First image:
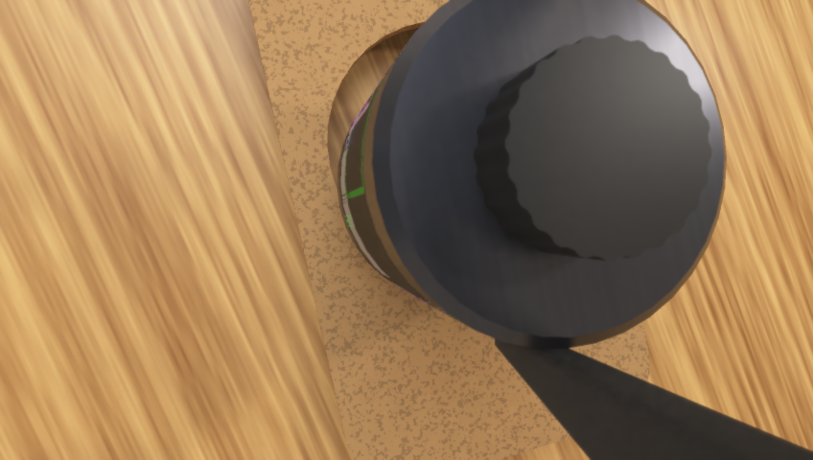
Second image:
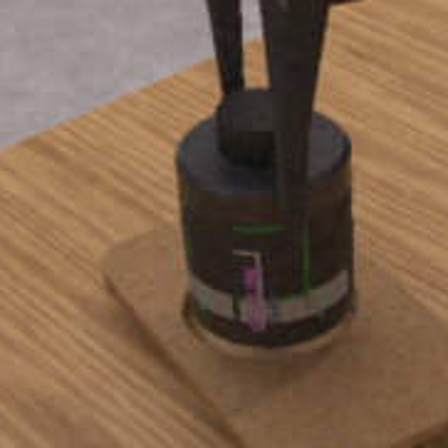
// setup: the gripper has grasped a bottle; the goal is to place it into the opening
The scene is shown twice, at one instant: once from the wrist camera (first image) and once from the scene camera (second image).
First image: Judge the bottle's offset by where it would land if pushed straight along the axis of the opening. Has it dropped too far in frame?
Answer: Yes
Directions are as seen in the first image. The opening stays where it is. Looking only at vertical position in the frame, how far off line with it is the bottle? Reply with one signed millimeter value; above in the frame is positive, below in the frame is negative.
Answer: -9 mm
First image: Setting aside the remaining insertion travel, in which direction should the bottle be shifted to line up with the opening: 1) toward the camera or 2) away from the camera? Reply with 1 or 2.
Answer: 2
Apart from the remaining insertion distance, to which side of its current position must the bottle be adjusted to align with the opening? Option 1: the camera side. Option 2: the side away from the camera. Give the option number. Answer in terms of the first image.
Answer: 2
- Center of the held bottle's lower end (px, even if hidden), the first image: (451, 184)
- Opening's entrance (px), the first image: (449, 142)
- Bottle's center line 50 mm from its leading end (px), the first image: (540, 164)
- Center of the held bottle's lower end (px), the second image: (272, 300)
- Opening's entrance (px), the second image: (269, 302)
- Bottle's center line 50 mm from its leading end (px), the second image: (263, 169)
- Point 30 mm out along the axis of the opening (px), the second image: (264, 228)
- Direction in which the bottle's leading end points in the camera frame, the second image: [0.06, 0.77, 0.63]
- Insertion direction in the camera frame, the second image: [0.06, 0.77, 0.63]
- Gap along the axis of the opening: 9 mm
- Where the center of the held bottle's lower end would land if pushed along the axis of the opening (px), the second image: (274, 321)
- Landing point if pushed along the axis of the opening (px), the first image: (442, 186)
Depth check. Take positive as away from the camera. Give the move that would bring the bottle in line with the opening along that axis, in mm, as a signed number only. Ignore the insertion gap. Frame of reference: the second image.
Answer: +11
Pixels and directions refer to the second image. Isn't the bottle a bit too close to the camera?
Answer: Yes
